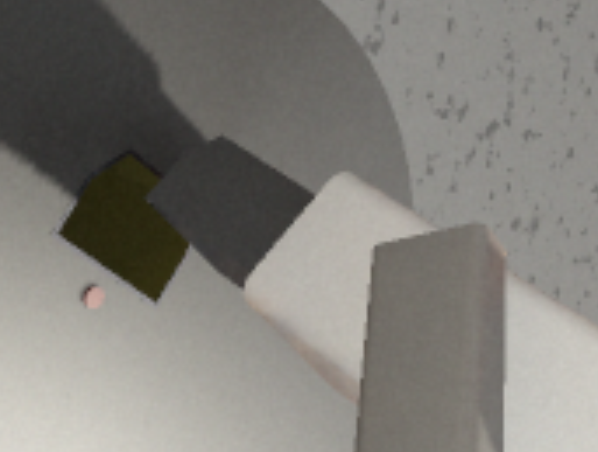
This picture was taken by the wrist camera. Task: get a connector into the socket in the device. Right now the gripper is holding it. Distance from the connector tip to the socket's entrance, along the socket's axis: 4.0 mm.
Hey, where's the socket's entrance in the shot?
(136, 225)

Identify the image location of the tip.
(213, 199)

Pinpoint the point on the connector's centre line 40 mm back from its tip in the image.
(535, 417)

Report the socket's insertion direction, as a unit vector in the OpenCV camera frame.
[-0.78, -0.36, 0.51]

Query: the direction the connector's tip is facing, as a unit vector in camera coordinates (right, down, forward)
[-0.73, -0.50, 0.47]

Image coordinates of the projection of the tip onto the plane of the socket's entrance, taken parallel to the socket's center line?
(184, 187)

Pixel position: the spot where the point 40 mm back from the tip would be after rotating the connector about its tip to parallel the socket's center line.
(562, 344)

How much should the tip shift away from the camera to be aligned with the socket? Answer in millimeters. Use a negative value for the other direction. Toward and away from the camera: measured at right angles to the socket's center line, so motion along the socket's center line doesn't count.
-3.6

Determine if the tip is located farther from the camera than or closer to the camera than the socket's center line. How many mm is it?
farther, 3.6 mm

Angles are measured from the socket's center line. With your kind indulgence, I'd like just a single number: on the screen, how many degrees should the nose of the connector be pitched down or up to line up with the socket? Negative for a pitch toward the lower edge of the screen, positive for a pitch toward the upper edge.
-8.6°

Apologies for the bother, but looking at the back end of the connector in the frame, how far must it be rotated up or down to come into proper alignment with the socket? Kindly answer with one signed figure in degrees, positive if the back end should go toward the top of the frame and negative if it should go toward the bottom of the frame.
+8.6°

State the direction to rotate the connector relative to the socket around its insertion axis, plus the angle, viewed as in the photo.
counterclockwise, 4.6°

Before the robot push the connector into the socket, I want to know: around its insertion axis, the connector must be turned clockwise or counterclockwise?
Counterclockwise

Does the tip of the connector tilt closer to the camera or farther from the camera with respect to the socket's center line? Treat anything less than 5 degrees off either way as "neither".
neither

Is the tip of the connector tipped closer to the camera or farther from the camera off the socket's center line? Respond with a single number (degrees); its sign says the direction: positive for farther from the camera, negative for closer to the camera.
-1.9

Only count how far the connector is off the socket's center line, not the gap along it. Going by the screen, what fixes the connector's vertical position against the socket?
Bring it lower
